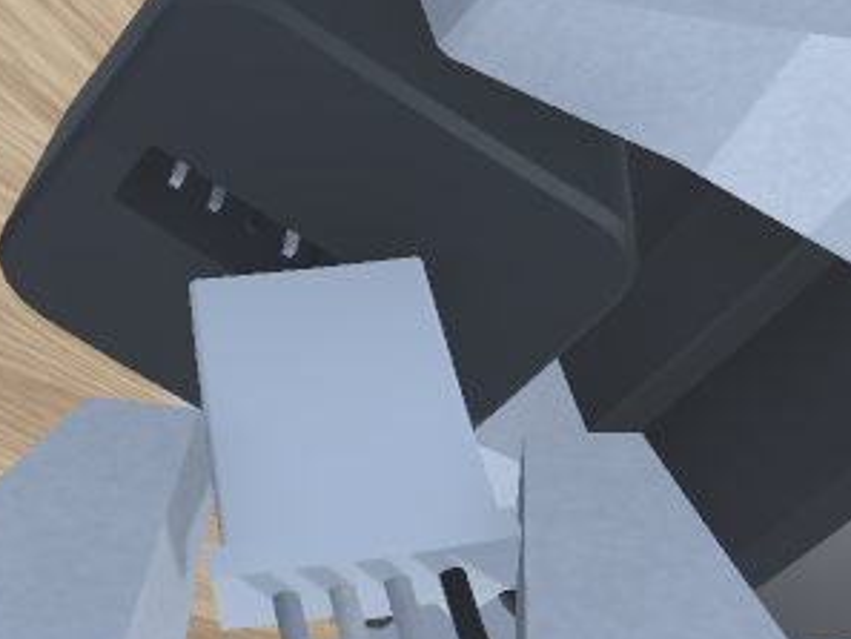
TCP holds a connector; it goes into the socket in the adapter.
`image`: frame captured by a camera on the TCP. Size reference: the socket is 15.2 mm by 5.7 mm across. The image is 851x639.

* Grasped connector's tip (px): (307, 294)
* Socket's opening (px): (228, 231)
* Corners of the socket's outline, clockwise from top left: (151, 142), (348, 264), (301, 312), (110, 196)
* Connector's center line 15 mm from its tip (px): (345, 479)
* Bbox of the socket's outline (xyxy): [110, 142, 348, 312]
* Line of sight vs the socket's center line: 40°
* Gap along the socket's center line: 2.3 mm
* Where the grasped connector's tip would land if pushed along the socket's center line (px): (311, 272)
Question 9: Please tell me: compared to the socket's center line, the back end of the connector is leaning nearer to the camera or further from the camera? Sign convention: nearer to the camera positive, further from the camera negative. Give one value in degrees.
-3
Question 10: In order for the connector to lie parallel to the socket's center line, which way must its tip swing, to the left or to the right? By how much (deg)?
17° right
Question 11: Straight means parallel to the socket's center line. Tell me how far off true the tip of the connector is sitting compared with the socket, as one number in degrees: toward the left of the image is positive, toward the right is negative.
17°
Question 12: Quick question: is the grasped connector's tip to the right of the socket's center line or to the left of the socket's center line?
Right
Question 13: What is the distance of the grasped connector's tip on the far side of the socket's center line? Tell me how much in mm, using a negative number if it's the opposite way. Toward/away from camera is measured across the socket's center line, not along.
1.6
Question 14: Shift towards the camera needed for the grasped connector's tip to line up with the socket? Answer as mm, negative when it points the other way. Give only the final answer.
1.6
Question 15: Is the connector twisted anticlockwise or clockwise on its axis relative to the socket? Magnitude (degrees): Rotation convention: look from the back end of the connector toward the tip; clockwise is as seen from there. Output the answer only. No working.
35° anticlockwise
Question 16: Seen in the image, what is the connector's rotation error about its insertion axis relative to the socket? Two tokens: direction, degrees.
anticlockwise 35
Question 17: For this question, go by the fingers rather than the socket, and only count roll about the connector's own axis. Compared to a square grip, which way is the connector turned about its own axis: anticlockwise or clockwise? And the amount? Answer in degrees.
1° clockwise
